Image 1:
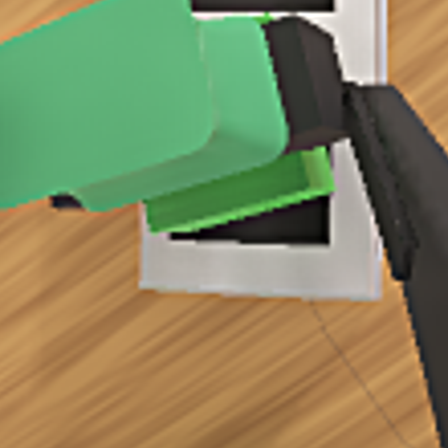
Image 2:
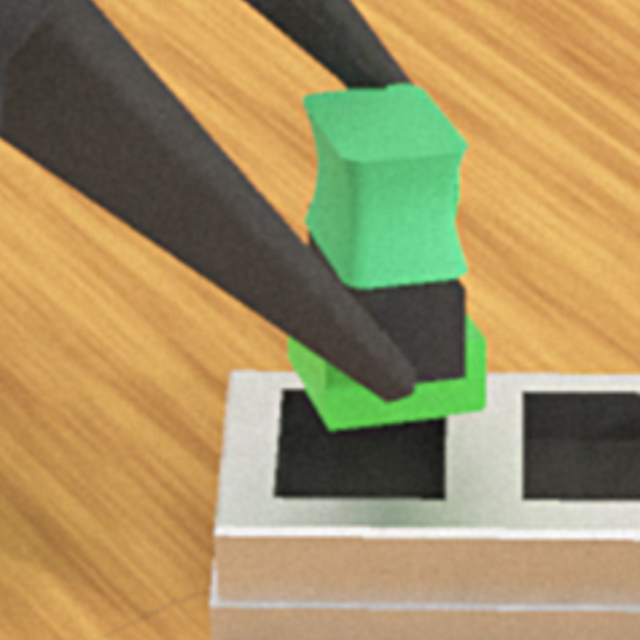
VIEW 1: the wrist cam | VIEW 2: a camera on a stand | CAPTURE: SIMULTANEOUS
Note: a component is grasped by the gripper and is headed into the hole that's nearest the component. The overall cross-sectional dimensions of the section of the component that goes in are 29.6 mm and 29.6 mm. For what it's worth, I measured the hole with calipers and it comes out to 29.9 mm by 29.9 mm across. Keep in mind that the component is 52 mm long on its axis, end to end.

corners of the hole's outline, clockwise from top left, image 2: [285, 391], [443, 392], [441, 497], [277, 495]
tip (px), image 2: [386, 389]
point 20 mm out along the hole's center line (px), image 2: [360, 359]
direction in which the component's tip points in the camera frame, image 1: [0.49, 0.13, 0.86]
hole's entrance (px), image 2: [361, 443]
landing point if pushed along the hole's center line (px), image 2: [386, 445]
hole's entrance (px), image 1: [250, 162]
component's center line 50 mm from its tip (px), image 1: [86, 99]
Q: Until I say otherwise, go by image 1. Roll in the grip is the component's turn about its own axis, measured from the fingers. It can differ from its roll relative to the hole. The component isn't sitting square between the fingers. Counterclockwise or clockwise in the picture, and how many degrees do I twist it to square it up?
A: Clockwise, 17°
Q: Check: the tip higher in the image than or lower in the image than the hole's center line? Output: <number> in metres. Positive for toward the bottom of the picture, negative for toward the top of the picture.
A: -0.005
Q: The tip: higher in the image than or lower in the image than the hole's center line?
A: higher
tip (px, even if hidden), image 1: [243, 132]
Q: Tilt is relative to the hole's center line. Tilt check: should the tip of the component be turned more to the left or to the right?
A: left
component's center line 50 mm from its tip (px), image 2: [383, 133]
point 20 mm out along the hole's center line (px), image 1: [233, 155]
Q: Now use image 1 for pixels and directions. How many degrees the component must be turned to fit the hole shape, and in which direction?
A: 16° clockwise
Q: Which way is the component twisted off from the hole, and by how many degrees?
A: Counterclockwise, 16°
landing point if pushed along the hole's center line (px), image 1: [253, 138]
